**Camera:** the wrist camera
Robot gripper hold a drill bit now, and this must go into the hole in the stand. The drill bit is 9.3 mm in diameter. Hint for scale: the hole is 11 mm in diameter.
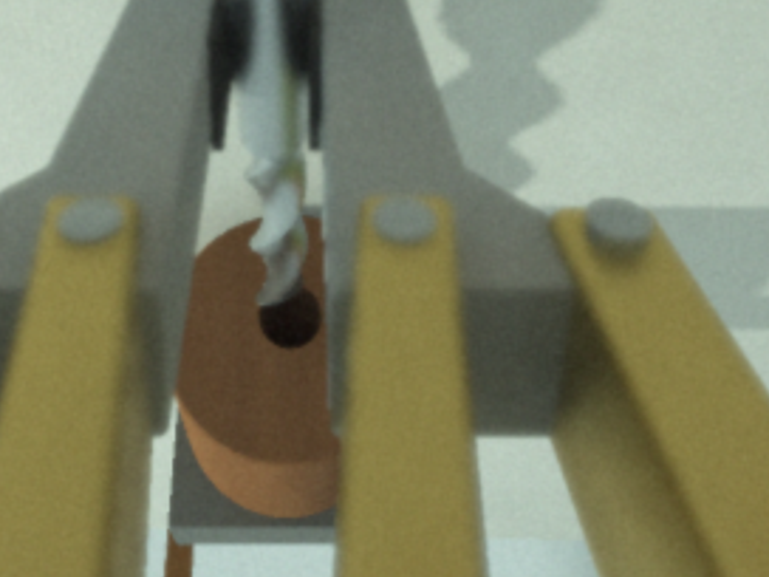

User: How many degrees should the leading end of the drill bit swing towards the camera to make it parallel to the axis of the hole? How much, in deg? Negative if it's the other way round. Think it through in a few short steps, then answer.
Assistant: Leading end at [280, 290]
50 mm back along its center line: [273, 152]
If it were straight, that would be at [274, 151]
The difference has a component of 0.3 px nearer to the camera
At about 6.58 px/mm, that's 0.3 / 6.58 = 0.0 mm
Its rear end leans asin(0.0 / 50) = 0° that way
Answer: 0
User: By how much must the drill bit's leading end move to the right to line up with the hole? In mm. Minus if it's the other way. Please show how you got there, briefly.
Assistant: Leading end at [280, 290], hole at [290, 316]
Gap along the axis ≈ 0.2 mm
Pushed straight in, it lands at [280, 290]
Its miss has a component of 9.1 px to the left
Scale that way ≈ 5.72 px/mm
Offset = 9.1 / 5.72 = 1.6 mm
Answer: 1.6
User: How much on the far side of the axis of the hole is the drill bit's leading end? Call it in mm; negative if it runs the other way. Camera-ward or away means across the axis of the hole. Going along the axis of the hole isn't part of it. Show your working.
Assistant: Leading end at [280, 290], hole at [290, 316]
Gap along the axis ≈ 0.2 mm
Pushed straight in, it lands at [280, 290]
Its miss has a component of 26.1 px further from the camera
Scale that way ≈ 5.75 px/mm
Offset = 26.1 / 5.75 = 4.5 mm
Answer: 4.5
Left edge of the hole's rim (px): [258, 317]
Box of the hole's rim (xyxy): [258, 284, 321, 348]
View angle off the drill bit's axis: 21 deg
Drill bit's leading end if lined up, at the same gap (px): [290, 315]
